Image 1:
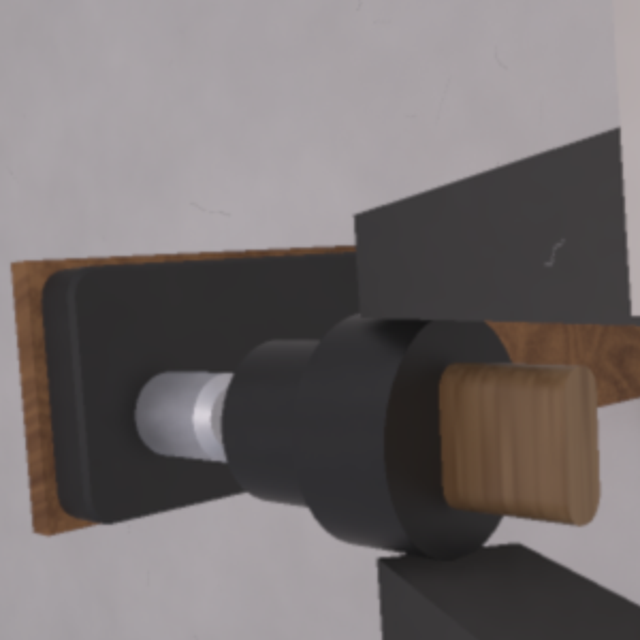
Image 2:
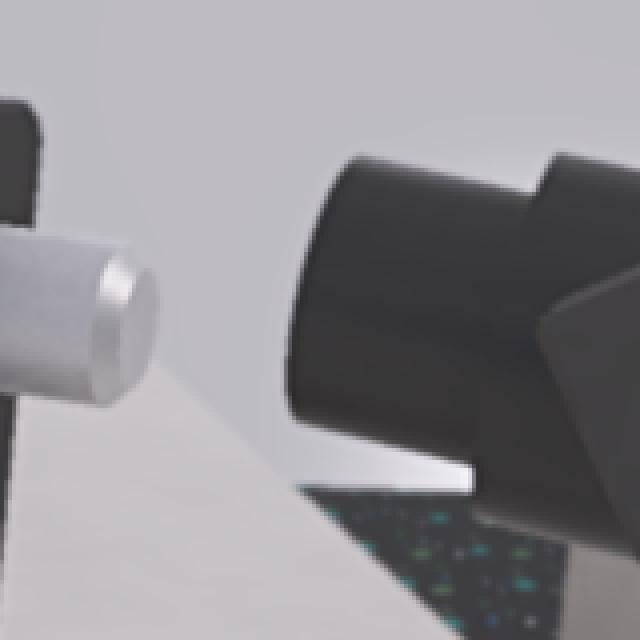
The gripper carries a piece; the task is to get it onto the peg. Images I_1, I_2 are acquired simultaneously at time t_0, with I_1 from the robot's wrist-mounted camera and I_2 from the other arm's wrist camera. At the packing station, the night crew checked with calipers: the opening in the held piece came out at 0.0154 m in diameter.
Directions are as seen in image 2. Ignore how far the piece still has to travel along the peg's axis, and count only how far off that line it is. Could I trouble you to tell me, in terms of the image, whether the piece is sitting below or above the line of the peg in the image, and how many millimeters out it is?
Above, 5.9 mm
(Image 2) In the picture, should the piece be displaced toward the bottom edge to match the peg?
Yes
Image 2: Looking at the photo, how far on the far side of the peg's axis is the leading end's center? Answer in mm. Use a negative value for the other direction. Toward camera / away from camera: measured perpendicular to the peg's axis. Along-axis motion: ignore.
0.1
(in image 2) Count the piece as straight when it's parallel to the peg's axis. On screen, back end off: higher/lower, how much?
Lower, 5.5°
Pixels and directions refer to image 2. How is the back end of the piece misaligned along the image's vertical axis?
Tilted down
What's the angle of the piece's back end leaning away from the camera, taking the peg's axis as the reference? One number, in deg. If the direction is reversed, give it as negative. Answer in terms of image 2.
-0.9
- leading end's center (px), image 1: x=277, y=420
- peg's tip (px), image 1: x=236, y=417
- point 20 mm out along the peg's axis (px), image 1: x=319, y=423
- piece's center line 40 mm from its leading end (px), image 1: x=510, y=440
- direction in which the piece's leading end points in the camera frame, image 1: [-0.71, 0.00, 0.71]
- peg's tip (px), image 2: x=139, y=328
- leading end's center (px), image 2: x=329, y=288
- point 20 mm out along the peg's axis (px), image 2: x=354, y=359
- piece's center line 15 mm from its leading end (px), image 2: x=493, y=327
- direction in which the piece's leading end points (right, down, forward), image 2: [-0.94, -0.20, 0.26]
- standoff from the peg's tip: 16.8 mm
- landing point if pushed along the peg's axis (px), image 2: x=149, y=263
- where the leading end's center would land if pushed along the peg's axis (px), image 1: x=208, y=416
